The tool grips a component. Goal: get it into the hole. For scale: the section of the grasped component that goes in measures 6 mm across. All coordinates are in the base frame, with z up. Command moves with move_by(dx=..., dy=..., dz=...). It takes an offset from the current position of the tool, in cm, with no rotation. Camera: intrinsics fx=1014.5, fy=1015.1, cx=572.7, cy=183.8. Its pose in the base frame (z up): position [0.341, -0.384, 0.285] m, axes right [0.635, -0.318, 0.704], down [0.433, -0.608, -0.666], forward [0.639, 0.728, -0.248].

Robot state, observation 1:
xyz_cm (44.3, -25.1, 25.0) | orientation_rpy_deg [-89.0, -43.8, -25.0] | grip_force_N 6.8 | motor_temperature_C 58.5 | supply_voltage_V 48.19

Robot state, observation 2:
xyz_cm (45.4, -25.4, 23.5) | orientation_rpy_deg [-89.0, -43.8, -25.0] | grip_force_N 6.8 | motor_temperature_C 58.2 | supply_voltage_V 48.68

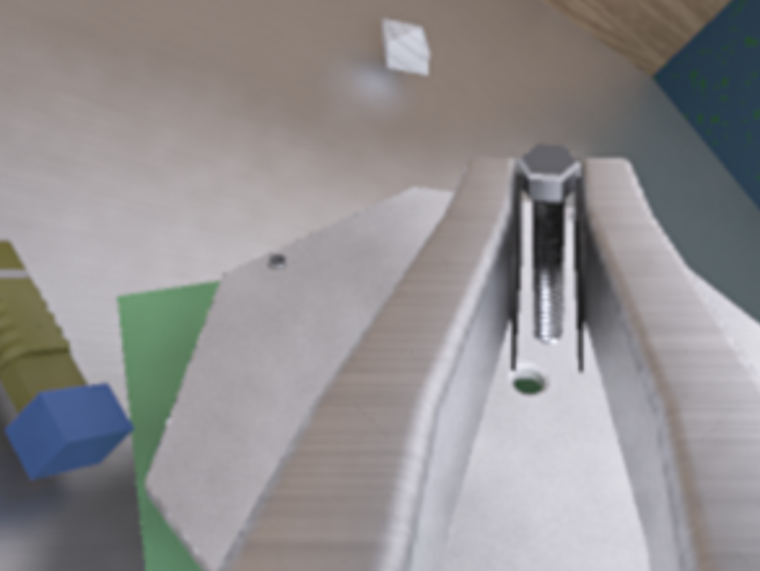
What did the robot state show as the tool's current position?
(45.4, -25.4, 23.5)
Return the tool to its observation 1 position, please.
move_by(dx=-1.1, dy=0.3, dz=1.5)
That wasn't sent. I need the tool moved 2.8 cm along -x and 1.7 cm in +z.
move_by(dx=-2.8, dy=0.0, dz=1.7)
